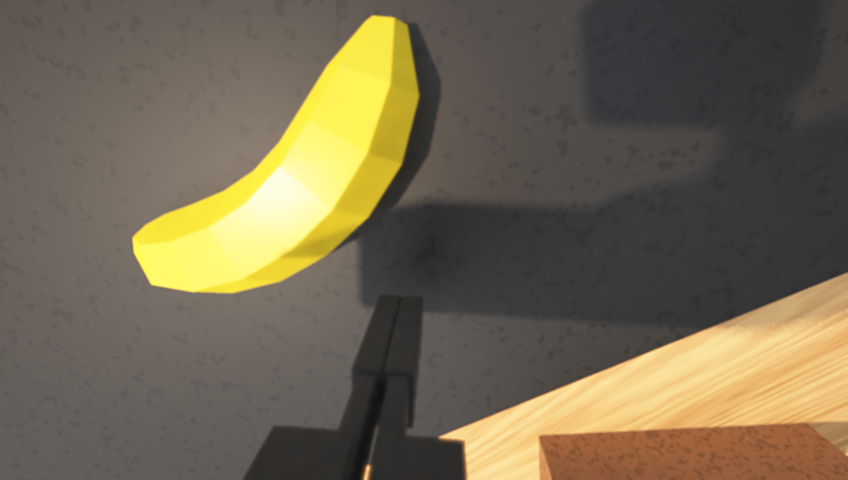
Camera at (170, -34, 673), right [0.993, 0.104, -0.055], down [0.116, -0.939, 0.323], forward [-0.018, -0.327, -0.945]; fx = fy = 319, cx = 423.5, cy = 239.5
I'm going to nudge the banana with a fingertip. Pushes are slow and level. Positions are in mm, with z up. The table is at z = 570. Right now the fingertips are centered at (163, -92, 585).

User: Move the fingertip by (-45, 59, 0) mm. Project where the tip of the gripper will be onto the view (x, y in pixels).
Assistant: (250, 106)

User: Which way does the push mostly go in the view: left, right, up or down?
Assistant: up

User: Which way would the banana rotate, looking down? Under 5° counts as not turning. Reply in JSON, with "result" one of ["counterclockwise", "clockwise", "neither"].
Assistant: {"result": "counterclockwise"}

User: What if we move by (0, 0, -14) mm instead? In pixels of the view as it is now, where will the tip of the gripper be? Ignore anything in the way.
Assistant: (405, 296)

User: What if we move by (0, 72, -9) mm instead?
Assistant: (426, 74)
